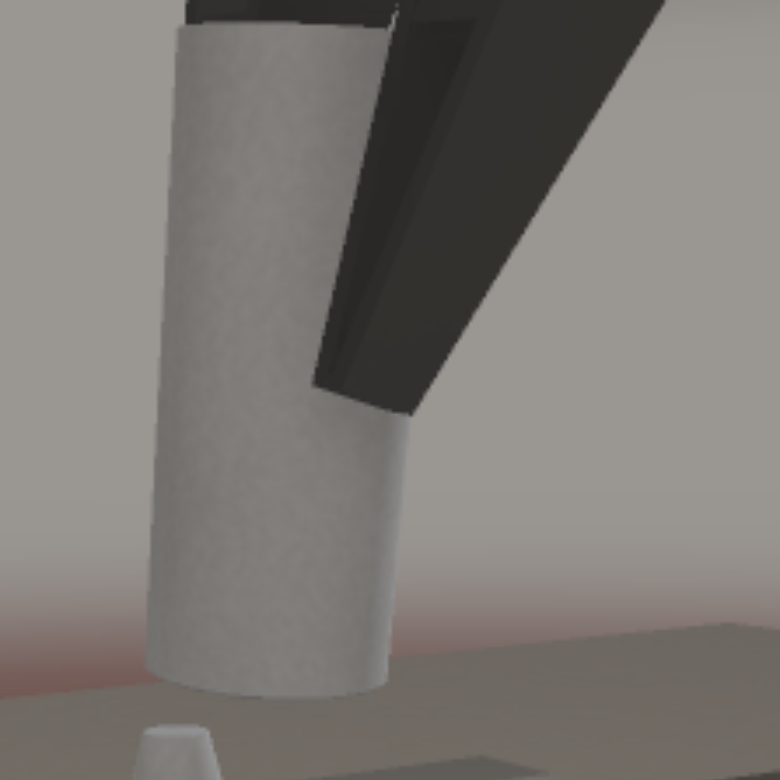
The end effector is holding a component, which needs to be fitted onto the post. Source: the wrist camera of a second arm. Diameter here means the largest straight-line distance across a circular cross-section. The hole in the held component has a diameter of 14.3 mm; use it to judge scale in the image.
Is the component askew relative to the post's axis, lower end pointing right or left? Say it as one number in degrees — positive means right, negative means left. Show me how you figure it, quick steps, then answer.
Lower end at [265, 672]
30 mm back along its center line: [298, 204]
If it were straight, that would be at [263, 205]
The difference has a component of 33.9 px right
At about 15.87 px/mm, that's 33.9 / 15.87 = 2.1 mm
Its back end leans asin(2.1 / 30) = 4° that way, so its lower end points left
Final answer: -4

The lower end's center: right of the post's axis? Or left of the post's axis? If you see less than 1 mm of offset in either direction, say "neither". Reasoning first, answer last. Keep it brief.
Lower end at [265, 672], post at [176, 731]
Gap along the axis ≈ 1.2 mm
Pushed straight on, it lands at [265, 690]
Its miss has a component of 89.0 px right
Scale that way ≈ 15.59 px/mm
Offset = 89.0 / 15.59 = 5.7 mm
Final answer: Right

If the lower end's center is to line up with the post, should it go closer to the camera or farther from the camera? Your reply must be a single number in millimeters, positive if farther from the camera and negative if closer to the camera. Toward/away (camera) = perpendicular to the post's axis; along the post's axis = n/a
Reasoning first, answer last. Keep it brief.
Lower end at [265, 672], post at [176, 731]
Gap along the axis ≈ 1.2 mm
Pushed straight on, it lands at [265, 690]
Its miss has a component of 39.3 px farther from the camera
Scale that way ≈ 2.65 px/mm
Offset = 39.3 / 2.65 = 14.8 mm
Final answer: -14.8

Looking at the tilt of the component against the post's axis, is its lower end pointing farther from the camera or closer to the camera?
Farther

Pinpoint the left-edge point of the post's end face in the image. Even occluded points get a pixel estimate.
[143, 731]

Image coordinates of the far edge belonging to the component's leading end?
[263, 646]

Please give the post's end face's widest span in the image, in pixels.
65 px

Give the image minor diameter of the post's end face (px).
12 px

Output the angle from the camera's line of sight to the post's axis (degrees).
80°

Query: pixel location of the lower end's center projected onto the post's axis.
[175, 711]
